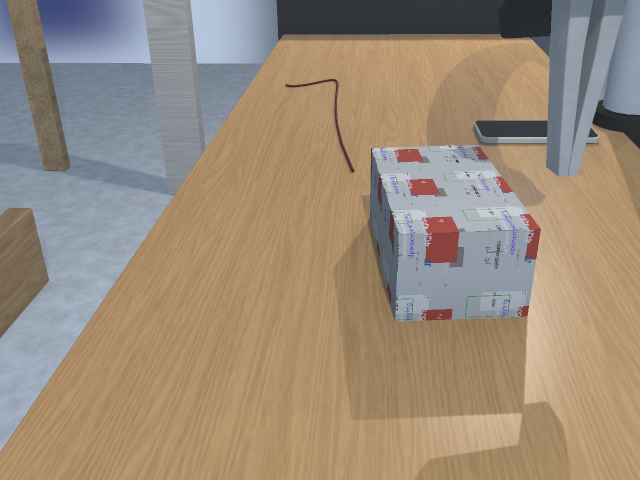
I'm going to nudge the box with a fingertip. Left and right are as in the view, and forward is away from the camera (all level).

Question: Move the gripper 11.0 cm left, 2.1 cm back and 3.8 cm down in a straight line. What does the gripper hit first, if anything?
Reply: The box
